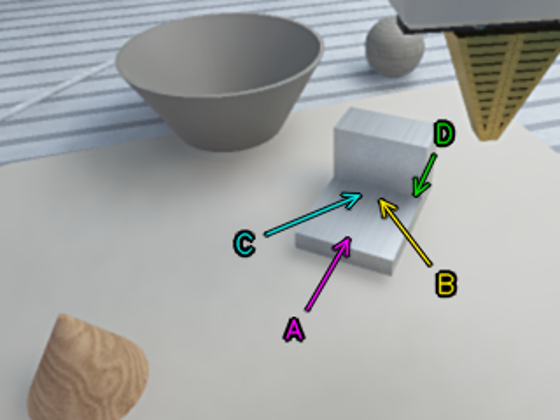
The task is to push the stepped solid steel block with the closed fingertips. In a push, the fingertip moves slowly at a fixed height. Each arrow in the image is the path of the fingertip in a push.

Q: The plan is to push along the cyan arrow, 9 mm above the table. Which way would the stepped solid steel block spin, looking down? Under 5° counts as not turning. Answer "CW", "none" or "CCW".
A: CCW
